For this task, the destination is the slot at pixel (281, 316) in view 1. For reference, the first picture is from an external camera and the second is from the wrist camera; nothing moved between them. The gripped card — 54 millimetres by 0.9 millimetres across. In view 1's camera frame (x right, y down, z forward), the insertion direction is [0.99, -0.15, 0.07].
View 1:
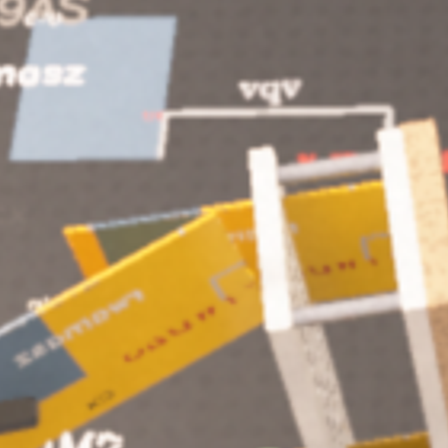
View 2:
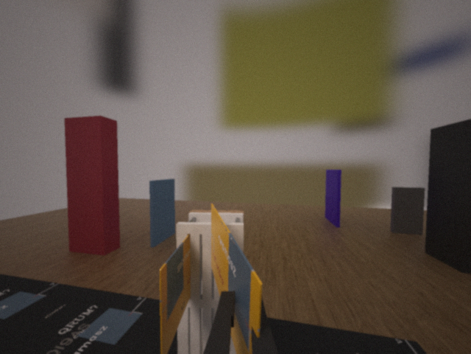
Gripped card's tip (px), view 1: (246, 265)
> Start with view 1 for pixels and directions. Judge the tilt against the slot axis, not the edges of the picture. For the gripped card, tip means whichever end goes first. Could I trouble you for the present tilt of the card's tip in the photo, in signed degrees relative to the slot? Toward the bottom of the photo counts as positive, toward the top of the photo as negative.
-21°
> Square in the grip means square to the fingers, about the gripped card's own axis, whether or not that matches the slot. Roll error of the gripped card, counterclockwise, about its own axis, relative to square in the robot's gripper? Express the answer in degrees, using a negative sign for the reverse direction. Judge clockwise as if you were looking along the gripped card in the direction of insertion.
-1
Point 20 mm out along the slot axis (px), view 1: (208, 328)
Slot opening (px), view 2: (212, 267)
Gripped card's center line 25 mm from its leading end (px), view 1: (161, 312)
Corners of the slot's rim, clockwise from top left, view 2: (211, 234), (214, 234), (214, 299), (211, 299)
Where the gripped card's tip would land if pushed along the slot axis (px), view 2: (212, 234)
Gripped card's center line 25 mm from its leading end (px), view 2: (218, 253)
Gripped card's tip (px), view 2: (211, 236)
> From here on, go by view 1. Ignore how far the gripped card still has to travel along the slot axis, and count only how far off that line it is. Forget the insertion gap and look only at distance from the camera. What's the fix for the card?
Move it away from the camera.
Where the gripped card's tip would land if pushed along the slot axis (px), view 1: (264, 262)
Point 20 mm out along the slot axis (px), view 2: (208, 282)
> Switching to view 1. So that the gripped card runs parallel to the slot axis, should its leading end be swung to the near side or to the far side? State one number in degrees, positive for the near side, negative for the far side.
5
